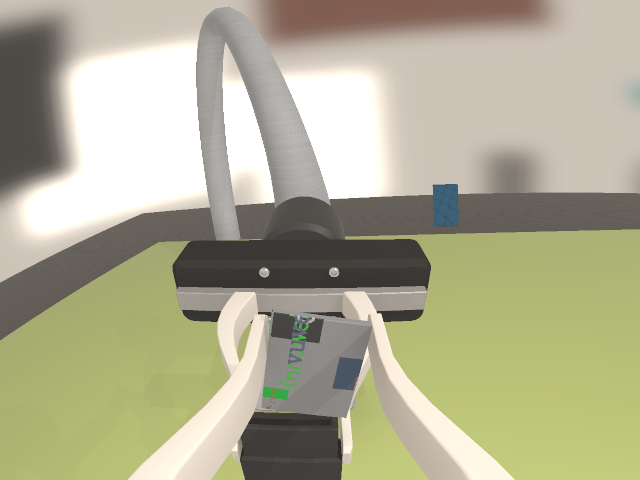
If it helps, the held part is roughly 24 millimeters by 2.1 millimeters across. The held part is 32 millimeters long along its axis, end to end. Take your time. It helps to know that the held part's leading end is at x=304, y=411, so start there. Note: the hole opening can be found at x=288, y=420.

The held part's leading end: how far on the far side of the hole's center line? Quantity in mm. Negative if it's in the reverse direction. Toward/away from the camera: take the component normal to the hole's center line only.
-3

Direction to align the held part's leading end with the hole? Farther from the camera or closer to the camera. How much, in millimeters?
3 mm farther

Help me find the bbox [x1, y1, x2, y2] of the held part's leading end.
[261, 403, 346, 418]

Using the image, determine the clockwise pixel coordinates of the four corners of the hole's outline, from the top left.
x=248, y=416, x=329, y=417, x=329, y=423, x=247, y=422

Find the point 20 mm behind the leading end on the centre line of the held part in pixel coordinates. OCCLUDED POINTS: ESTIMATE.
x=314, y=357

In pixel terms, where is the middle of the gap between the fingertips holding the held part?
x=317, y=326

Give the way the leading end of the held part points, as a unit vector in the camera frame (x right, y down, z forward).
[-0.16, 0.94, 0.30]

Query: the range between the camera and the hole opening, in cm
11.0 cm

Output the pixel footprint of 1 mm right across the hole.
3.4

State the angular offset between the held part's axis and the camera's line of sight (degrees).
44.8

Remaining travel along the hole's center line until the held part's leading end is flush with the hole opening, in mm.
6 mm

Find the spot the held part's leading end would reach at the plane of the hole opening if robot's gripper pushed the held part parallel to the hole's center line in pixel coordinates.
x=304, y=426

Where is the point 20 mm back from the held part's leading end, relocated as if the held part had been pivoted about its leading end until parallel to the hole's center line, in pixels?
x=301, y=356

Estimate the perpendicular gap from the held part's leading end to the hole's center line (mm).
5
